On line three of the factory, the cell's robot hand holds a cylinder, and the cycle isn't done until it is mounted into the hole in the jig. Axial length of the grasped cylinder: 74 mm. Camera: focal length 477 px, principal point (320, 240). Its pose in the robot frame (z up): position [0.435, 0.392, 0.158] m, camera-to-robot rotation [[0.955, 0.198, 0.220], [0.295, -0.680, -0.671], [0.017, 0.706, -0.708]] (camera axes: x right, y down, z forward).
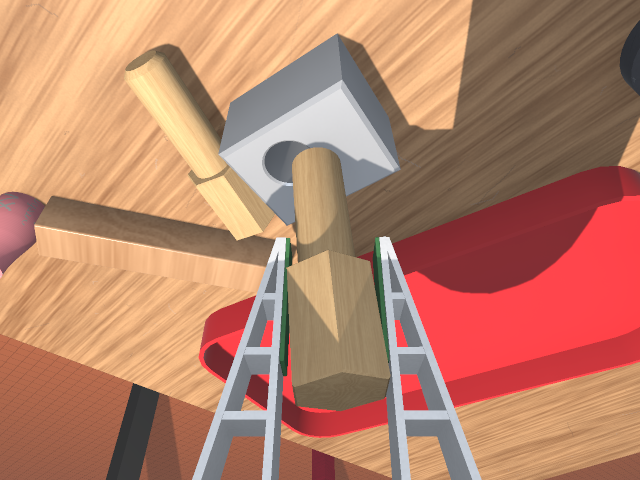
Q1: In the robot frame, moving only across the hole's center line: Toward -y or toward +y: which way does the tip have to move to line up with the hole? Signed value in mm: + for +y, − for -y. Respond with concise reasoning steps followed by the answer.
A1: Move to the right ≈ -8.1 mm, along [0.97, 0.26, 0.00]
Move away from the viewer ≈ 1.6 mm, along [0.26, -0.97, 0.00]
y: -8.1 × 0.26 + 1.6 × -0.97 = -3.7 mm
So: -3.7

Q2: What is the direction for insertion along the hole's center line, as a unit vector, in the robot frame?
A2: [0.00, 0.00, -1.00]

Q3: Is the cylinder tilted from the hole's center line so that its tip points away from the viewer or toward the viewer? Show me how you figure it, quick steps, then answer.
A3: If it were straight, the cylinder would be seen about 36° from end-on
It's seen about 42° from end-on
Its rear end leans 42 - 36 = 6° away from the viewer, so its tip points toward the viewer
So: toward

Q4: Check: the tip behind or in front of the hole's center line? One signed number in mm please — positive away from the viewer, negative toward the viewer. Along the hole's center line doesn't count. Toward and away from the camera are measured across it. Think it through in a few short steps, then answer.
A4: Tip at (315, 162), hole at (290, 164)
Gap along the axis ≈ 0.9 mm
Pushed straight in, it lands at (315, 160)
Its miss has a component of 4.3 px toward the viewer
Scale that way ≈ 2.61 px/mm
Offset = 4.3 / 2.61 = 1.6 mm
So: -1.6

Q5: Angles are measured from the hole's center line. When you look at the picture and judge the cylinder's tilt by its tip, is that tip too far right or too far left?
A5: The tip is too far left.

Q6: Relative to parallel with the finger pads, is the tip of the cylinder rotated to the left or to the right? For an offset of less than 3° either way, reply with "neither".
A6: left

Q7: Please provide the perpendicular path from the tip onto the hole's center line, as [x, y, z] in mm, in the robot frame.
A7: [-7.4, -3.7, 0.0]

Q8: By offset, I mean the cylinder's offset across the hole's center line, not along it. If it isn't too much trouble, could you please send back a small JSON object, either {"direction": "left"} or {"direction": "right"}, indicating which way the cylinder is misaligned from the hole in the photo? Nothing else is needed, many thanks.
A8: {"direction": "right"}

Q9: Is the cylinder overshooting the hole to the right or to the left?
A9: right

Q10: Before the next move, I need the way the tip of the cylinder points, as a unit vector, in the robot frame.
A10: [-0.09, 0.09, -0.99]

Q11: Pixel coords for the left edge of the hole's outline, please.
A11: (264, 163)

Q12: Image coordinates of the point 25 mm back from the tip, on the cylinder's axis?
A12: (322, 222)

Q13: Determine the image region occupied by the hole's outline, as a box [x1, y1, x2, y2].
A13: [264, 142, 315, 184]

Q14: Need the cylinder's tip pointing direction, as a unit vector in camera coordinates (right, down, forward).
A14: [-0.08, -0.78, 0.62]

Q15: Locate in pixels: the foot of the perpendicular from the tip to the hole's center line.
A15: (289, 165)
